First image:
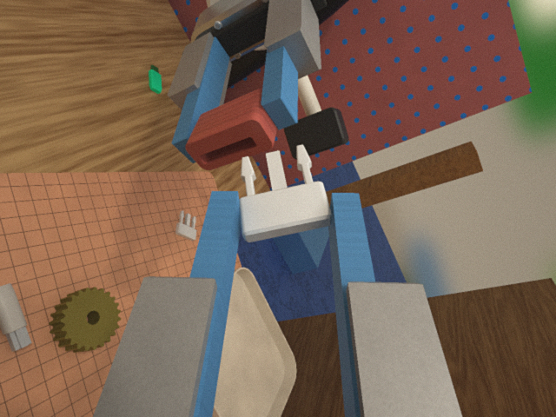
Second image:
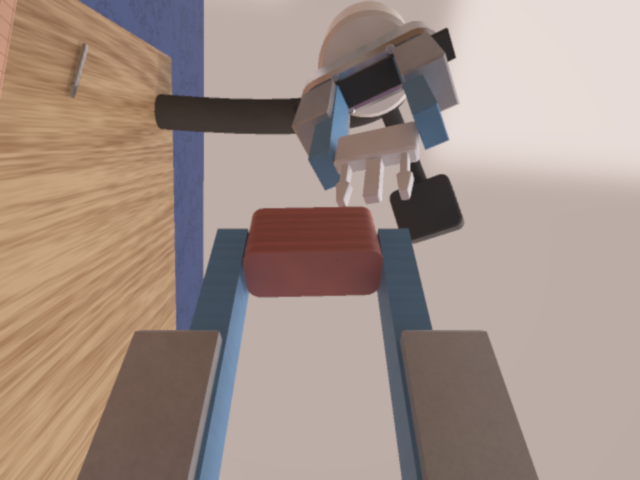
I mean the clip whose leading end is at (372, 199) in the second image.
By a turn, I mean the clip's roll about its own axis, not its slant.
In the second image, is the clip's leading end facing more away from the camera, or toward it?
toward

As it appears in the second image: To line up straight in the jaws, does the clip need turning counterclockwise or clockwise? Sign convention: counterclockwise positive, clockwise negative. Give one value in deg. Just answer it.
+7
